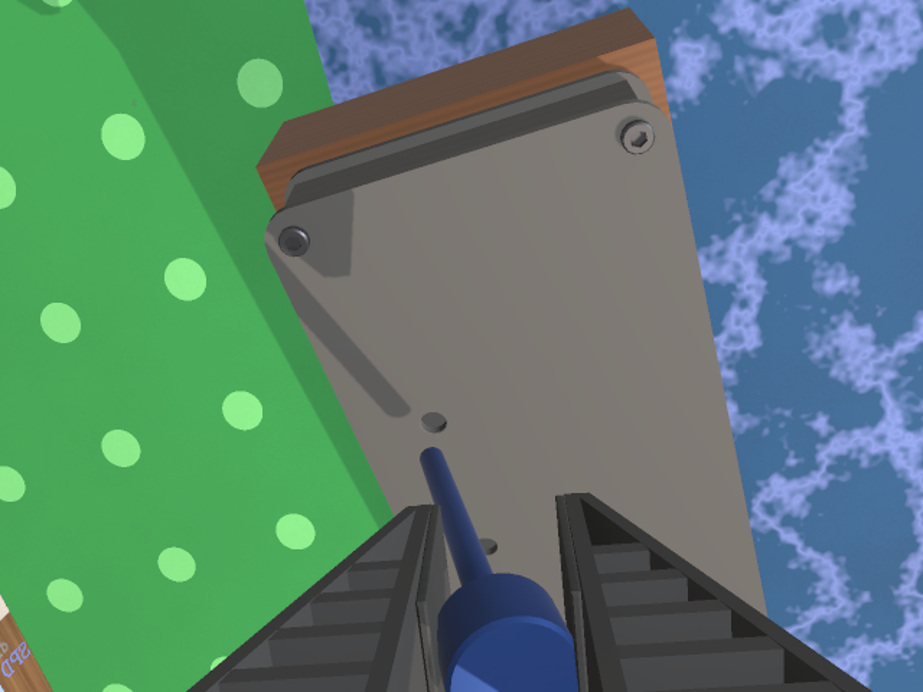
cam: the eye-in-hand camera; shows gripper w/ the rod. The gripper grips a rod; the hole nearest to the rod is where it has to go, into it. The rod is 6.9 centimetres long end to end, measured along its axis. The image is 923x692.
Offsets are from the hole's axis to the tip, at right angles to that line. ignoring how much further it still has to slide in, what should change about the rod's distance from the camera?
make it closer
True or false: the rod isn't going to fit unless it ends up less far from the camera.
True
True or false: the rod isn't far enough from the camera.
False
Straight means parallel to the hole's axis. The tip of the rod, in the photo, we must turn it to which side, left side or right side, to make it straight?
right
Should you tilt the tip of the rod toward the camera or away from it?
toward
